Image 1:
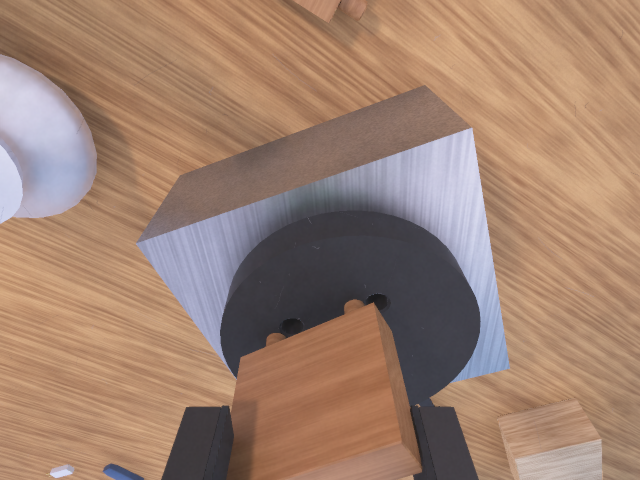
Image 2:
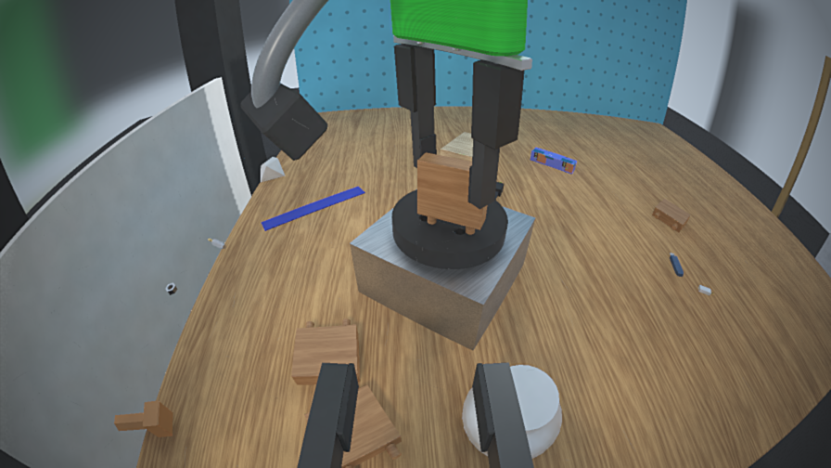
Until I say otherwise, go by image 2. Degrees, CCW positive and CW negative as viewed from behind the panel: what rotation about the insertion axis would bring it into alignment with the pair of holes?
-8.6°
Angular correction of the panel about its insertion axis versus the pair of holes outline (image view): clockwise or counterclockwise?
clockwise
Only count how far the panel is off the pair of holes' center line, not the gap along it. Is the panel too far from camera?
No
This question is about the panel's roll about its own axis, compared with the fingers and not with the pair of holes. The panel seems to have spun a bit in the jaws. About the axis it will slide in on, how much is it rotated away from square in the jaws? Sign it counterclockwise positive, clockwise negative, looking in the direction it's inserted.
28.5°
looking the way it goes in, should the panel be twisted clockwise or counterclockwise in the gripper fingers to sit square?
clockwise
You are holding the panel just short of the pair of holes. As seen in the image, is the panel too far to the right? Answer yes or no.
Yes
